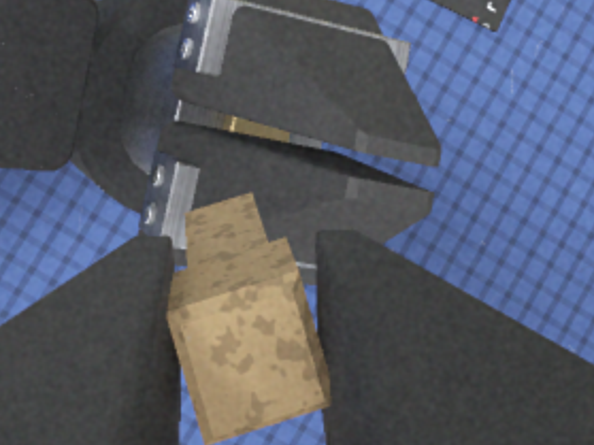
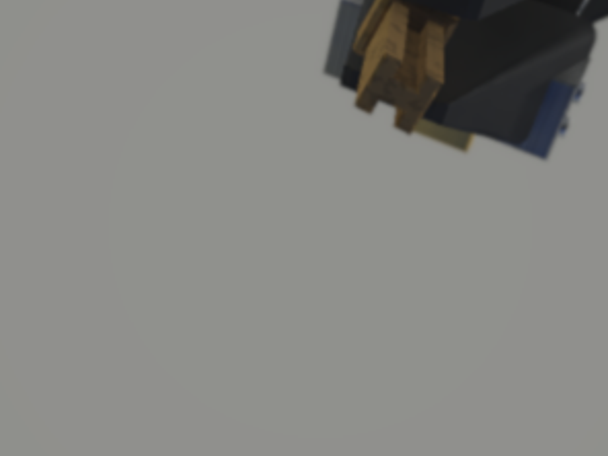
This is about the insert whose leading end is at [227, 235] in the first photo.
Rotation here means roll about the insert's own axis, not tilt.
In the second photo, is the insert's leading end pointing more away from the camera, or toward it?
toward
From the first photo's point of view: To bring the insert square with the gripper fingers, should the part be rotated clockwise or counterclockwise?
clockwise
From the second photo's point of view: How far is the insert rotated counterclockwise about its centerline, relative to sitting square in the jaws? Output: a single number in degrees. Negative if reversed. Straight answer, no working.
-14.1
